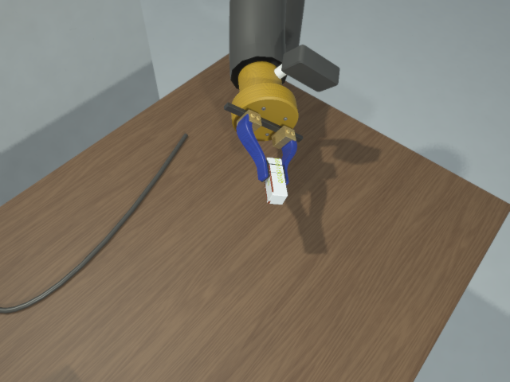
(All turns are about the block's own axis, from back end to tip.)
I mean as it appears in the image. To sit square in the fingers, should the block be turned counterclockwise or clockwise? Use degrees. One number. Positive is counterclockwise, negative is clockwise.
-21.1
